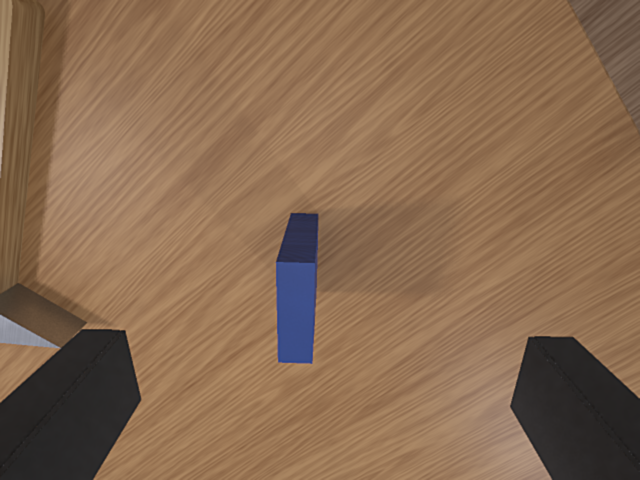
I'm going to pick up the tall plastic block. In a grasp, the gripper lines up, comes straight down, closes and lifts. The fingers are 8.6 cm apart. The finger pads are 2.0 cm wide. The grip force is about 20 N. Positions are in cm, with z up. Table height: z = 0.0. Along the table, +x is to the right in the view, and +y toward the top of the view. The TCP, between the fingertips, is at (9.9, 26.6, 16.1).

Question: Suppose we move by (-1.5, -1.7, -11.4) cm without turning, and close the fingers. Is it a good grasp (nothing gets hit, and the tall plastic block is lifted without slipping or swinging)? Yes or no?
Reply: Yes

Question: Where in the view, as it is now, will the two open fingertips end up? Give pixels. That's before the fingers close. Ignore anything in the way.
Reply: (218, 243) and (379, 245)

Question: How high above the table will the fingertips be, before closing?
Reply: 4.7 cm

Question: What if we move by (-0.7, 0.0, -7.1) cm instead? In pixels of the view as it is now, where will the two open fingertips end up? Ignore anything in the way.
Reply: (204, 244) and (416, 247)

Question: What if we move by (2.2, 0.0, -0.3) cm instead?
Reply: (234, 358) and (609, 365)

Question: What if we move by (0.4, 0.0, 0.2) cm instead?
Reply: (147, 372) and (539, 379)

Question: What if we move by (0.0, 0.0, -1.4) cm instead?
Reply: (160, 329) and (492, 334)

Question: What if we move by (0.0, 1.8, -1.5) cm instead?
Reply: (151, 264) and (502, 269)

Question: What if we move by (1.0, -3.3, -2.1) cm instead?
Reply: (218, 403) and (496, 408)

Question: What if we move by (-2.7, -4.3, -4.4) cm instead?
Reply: (142, 374) and (368, 378)

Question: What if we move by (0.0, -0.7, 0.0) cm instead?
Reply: (139, 388) and (512, 395)
